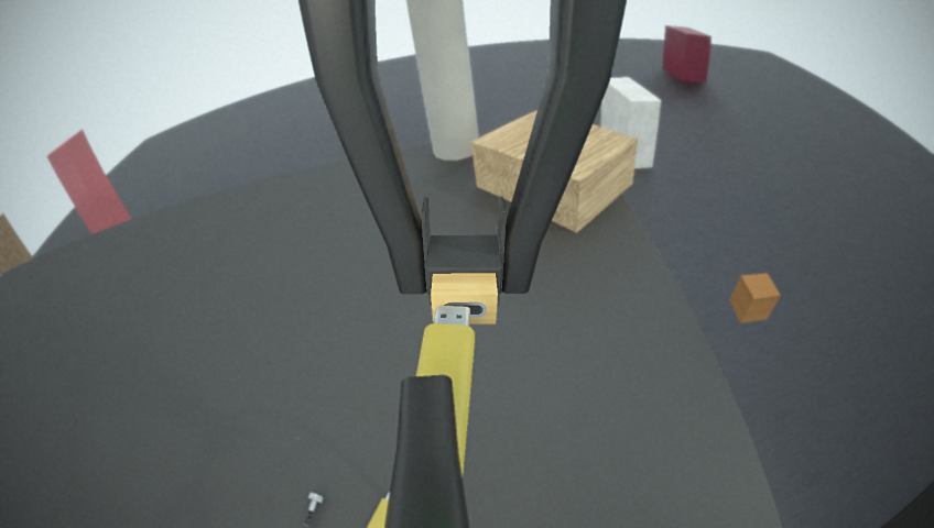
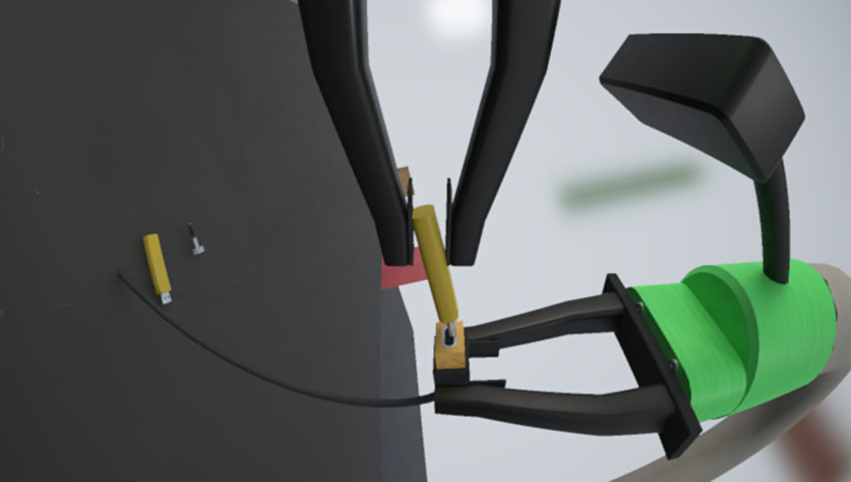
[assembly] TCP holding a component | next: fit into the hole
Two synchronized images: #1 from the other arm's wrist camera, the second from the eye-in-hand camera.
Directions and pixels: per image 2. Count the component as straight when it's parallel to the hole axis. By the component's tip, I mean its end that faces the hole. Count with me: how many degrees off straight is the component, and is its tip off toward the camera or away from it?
6 degrees, toward the camera.
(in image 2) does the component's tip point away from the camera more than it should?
no
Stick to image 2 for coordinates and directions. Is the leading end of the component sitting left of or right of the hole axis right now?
Right
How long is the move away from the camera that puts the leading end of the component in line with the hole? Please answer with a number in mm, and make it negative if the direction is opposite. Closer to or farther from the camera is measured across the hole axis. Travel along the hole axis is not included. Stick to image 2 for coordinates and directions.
-3
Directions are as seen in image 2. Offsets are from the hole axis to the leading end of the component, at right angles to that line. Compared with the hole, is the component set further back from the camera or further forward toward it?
Further back
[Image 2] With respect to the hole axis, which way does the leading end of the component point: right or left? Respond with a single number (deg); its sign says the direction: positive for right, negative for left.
7
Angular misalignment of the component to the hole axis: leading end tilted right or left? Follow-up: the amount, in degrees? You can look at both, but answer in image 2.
Right, 7°
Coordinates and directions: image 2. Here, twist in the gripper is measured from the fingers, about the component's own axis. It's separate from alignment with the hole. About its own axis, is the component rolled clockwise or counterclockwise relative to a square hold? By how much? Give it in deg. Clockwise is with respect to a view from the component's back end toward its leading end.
Clockwise, 1°
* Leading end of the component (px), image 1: [453, 308]
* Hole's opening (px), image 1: [464, 309]
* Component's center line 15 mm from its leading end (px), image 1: [446, 362]
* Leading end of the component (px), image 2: [452, 329]
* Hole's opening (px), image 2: [449, 336]
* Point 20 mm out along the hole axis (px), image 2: [444, 291]
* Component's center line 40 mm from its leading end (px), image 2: [425, 224]
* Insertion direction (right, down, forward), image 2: [0.11, 0.86, 0.50]
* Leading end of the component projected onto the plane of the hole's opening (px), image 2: [453, 331]
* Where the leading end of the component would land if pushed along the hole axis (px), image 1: [453, 306]
